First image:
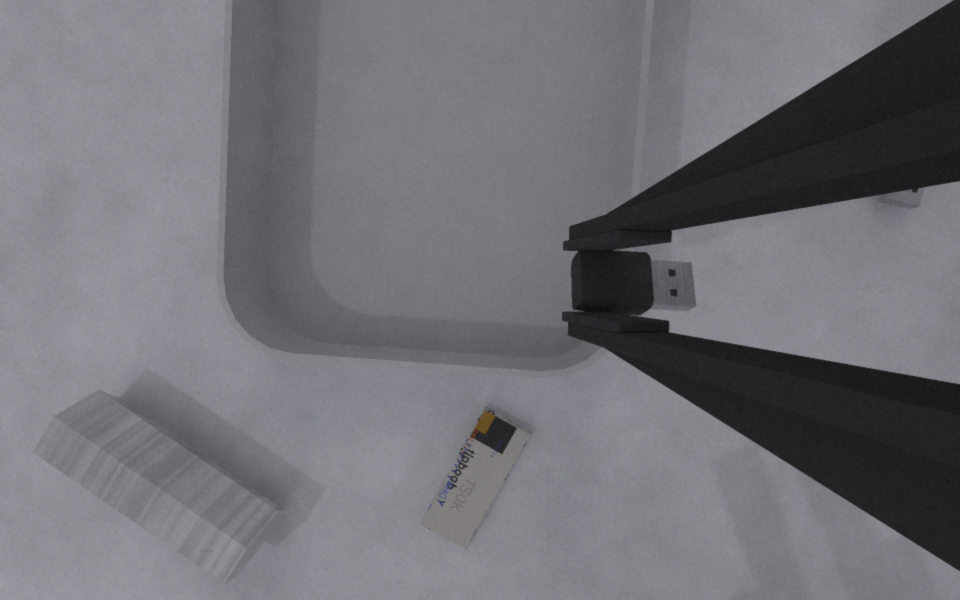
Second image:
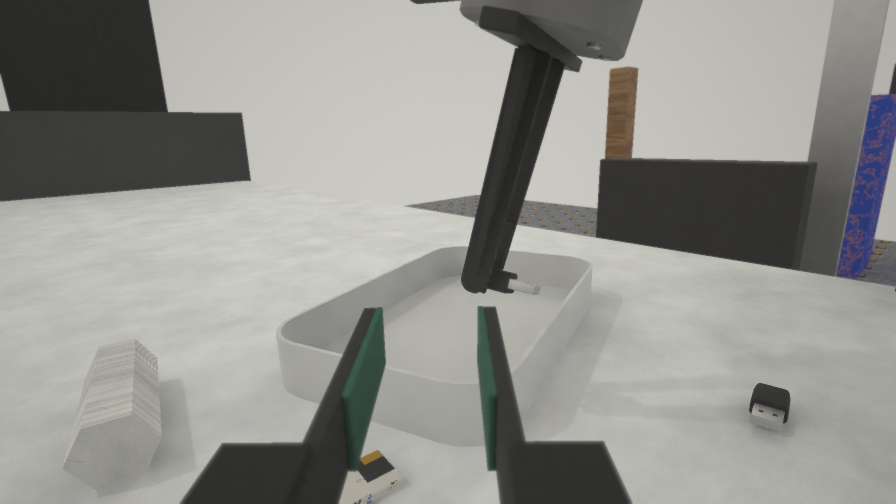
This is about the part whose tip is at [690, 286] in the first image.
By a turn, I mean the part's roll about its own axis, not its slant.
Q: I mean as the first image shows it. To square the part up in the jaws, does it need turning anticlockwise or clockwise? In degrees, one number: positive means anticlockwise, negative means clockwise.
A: -19
